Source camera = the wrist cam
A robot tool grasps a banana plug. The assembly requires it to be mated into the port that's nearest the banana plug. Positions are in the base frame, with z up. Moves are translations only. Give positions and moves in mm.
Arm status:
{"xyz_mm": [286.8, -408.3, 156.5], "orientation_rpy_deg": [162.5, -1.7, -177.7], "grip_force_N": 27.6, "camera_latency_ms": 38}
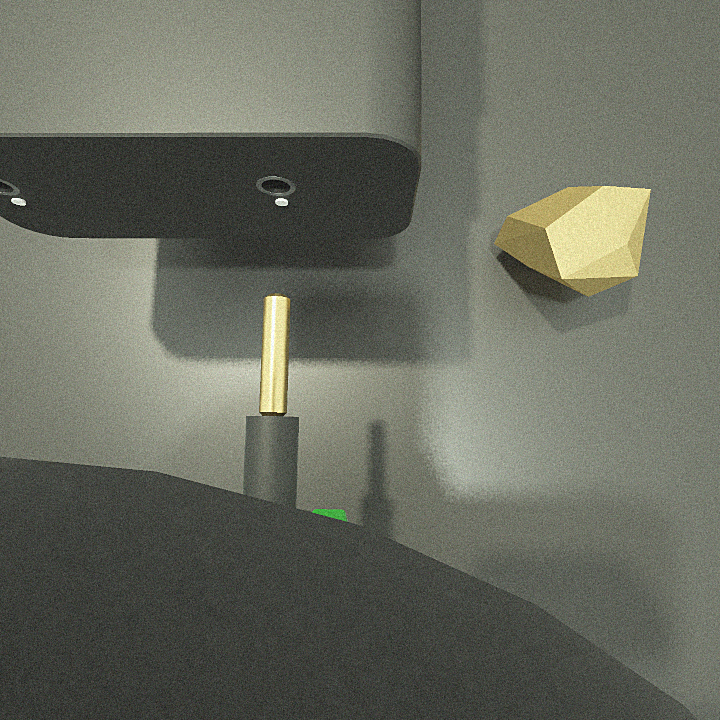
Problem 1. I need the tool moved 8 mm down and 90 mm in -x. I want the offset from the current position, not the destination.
[-90.0, 0.0, -8.0]
